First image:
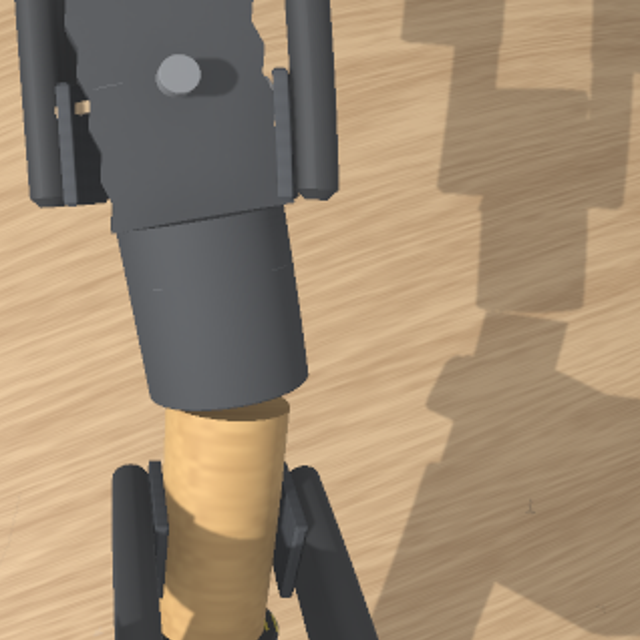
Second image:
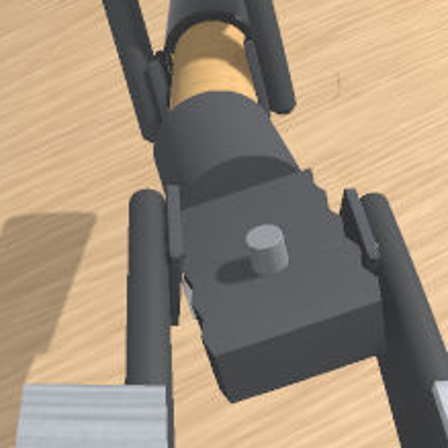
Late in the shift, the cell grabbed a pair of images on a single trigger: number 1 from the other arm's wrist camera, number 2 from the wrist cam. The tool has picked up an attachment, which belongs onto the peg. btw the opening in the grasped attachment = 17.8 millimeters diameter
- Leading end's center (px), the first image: [229, 384]
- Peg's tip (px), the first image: [228, 400]
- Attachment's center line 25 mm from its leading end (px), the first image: [197, 207]
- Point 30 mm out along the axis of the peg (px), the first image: [238, 186]
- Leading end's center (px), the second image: [214, 145]
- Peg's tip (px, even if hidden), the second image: [214, 138]
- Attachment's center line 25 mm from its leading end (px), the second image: [248, 221]
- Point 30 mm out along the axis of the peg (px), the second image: [214, 237]
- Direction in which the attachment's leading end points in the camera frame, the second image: [-0.13, -0.58, 0.81]
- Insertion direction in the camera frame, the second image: [0.08, -0.61, 0.79]
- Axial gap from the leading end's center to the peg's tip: 2.4 mm
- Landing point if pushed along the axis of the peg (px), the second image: [214, 138]
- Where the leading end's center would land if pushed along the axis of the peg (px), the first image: [228, 400]
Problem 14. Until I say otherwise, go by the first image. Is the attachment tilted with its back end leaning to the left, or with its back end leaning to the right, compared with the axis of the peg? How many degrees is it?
12 degrees left
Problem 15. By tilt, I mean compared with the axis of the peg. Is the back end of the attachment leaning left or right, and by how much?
Left, 12°
